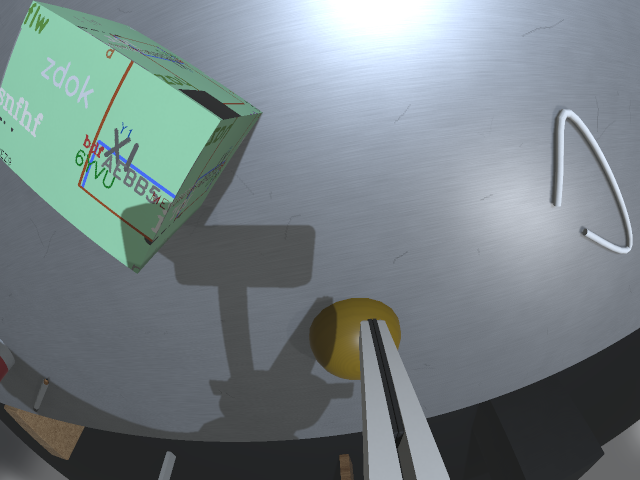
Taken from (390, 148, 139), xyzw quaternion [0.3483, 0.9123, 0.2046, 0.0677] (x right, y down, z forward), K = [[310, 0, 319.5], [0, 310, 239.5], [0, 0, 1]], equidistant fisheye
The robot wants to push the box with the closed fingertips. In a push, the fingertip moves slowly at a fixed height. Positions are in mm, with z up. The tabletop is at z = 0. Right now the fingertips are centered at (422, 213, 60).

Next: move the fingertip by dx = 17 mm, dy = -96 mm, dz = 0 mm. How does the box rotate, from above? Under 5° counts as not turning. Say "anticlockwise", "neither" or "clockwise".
neither

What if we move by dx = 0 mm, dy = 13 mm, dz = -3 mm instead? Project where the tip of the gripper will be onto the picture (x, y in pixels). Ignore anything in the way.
(390, 341)

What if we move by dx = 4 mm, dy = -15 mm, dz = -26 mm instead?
(330, 268)

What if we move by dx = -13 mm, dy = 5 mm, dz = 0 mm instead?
(410, 313)
